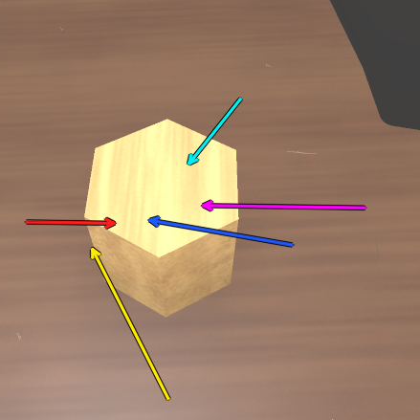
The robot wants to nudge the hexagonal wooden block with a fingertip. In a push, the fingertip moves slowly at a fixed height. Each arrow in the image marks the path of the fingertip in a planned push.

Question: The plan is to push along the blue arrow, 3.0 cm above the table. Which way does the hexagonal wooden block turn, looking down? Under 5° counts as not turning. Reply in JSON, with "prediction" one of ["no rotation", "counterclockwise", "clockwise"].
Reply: {"prediction": "clockwise"}

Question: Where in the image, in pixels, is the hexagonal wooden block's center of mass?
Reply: (166, 219)

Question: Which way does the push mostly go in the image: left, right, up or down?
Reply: left

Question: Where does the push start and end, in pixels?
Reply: From (291, 244) to (150, 220)
